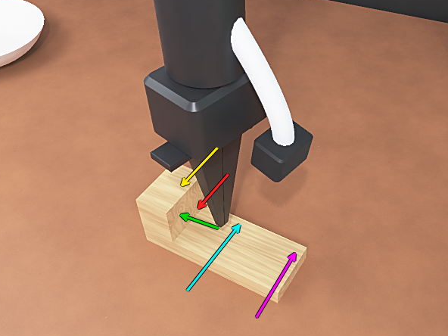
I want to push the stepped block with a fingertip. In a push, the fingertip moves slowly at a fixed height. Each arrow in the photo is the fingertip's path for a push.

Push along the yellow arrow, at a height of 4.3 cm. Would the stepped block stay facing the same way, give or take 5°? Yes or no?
No
